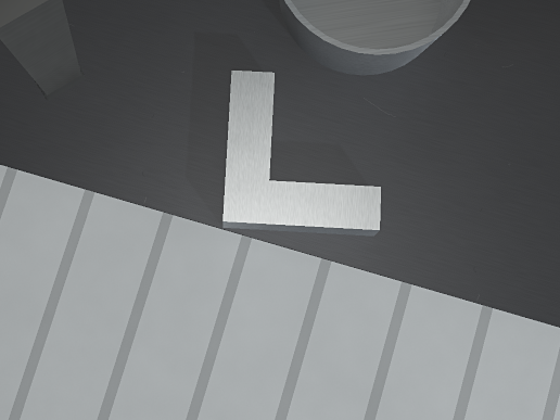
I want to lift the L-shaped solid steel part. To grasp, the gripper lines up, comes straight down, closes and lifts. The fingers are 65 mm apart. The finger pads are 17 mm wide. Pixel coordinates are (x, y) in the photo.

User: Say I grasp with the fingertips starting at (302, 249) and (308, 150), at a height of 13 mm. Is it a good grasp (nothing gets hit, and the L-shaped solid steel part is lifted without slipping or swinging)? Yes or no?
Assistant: Yes
